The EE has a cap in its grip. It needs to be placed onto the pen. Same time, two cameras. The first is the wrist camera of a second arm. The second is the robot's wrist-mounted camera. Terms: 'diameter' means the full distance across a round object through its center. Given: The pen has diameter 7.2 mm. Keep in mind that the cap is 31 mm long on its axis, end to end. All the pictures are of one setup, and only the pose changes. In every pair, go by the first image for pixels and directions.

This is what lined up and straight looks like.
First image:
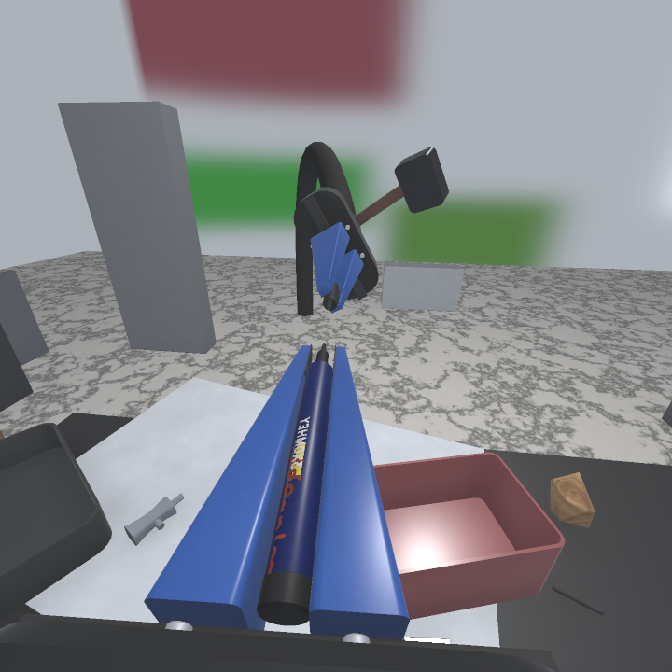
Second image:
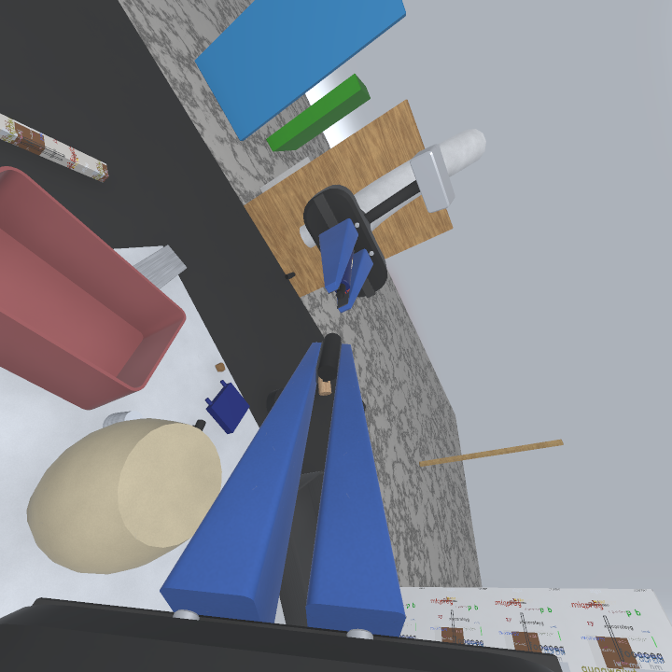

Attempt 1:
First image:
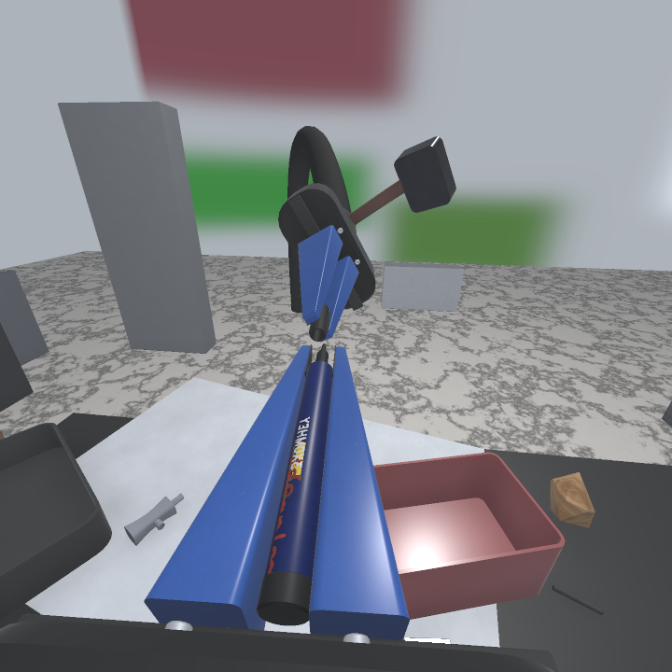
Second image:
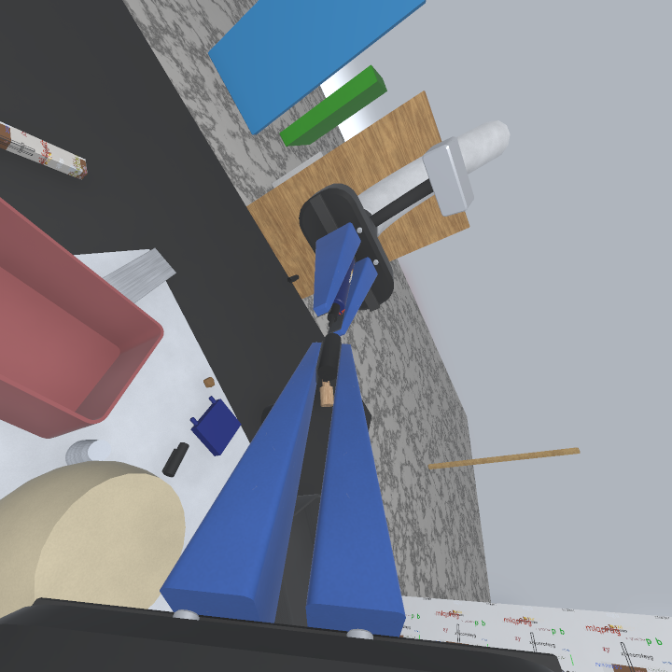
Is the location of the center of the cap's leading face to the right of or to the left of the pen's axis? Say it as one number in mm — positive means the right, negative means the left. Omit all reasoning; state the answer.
-5
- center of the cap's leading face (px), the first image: [317, 335]
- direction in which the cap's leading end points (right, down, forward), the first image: [-0.04, 0.56, -0.83]

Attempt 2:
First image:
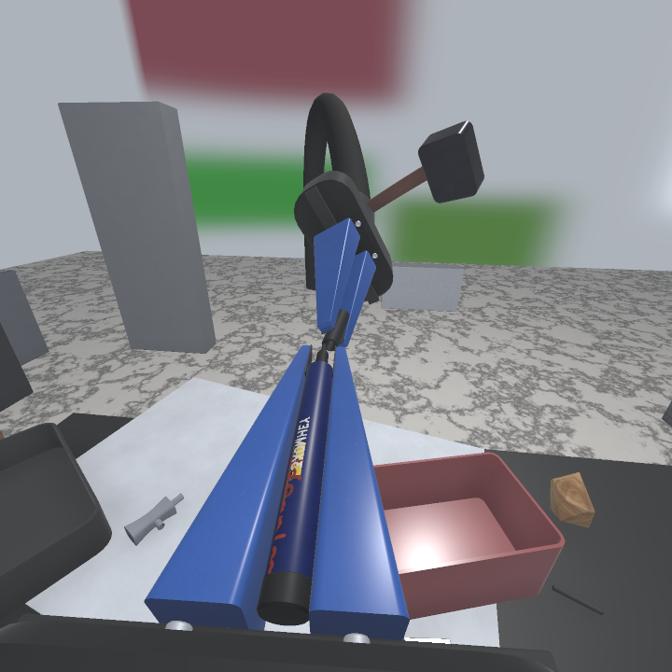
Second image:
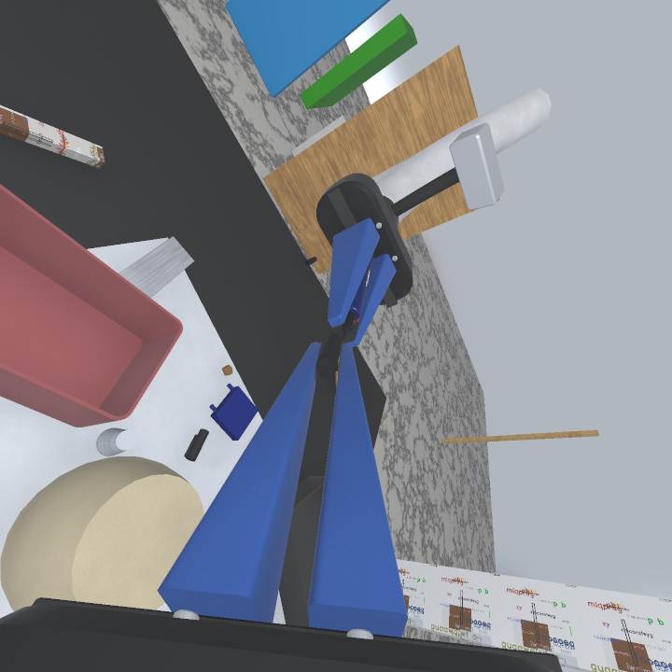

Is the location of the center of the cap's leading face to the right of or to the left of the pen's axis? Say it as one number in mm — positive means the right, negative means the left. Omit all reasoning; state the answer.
3
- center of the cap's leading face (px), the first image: [329, 345]
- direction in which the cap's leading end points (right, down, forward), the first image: [-0.26, 0.62, -0.74]

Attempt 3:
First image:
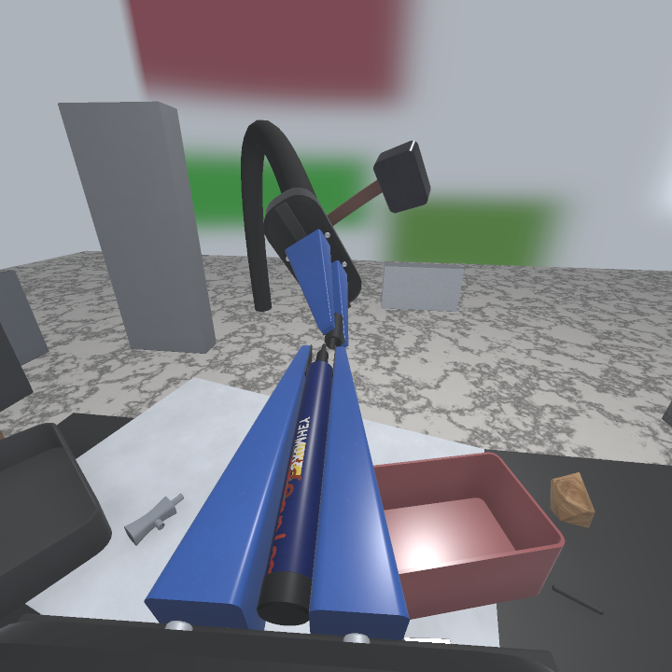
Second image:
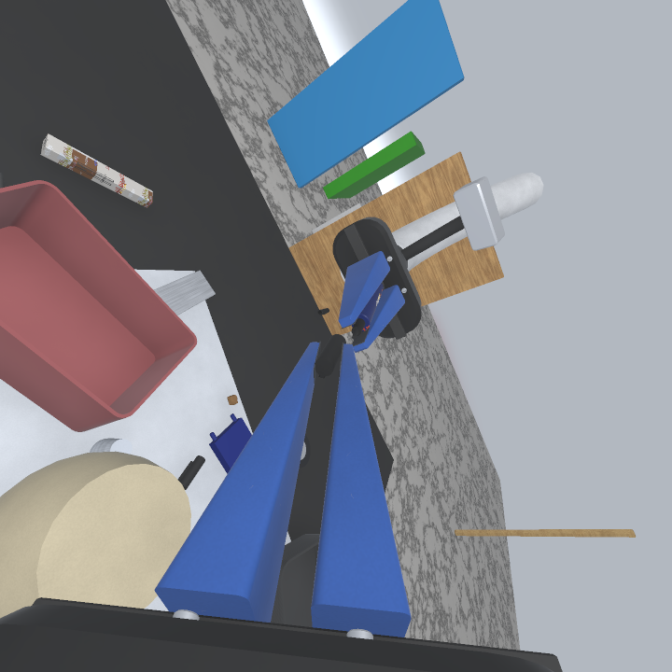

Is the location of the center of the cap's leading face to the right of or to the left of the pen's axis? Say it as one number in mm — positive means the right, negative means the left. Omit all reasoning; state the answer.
5
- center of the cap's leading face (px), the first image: [333, 343]
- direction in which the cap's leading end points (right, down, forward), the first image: [-0.05, 0.52, -0.85]

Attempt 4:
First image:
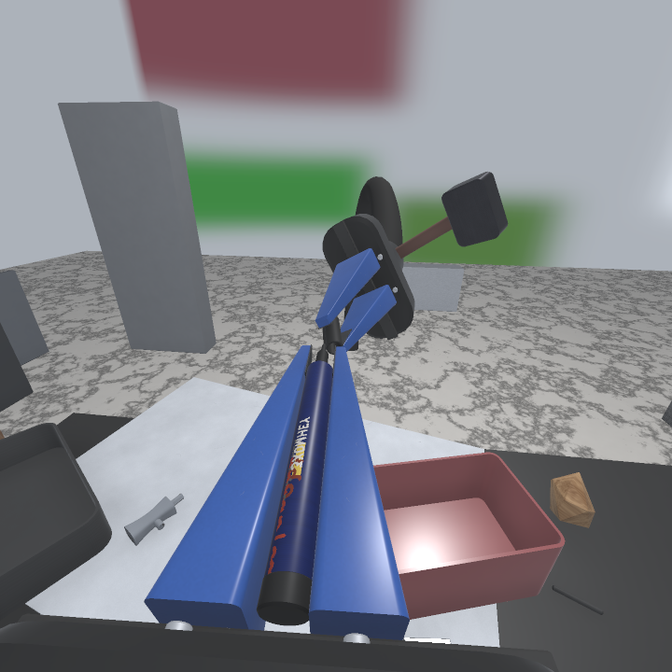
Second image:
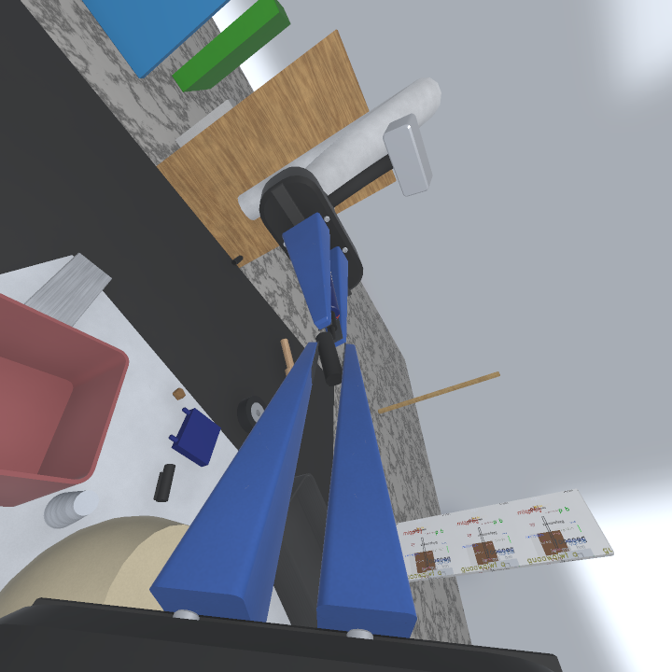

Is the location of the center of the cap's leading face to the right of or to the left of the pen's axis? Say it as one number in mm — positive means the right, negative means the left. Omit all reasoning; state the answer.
6
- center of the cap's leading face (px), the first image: [334, 348]
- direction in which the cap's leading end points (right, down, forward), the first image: [0.07, 0.55, -0.83]
